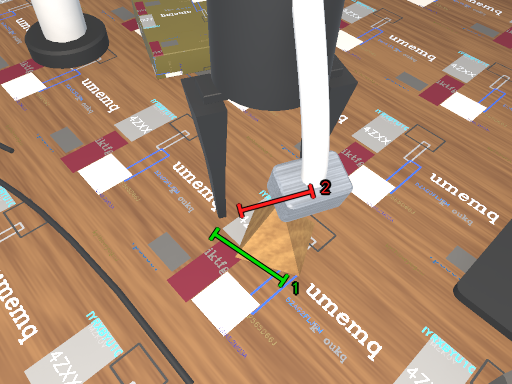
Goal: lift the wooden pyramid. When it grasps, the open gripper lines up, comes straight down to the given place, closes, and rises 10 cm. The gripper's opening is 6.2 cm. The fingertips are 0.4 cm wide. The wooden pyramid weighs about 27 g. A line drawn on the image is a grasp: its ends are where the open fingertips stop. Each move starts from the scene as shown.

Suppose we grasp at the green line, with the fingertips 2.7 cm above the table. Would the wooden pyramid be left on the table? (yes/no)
yes

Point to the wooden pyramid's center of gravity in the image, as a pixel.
(277, 230)

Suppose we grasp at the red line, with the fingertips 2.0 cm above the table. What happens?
A finger catches its edge, and pushes it aside.
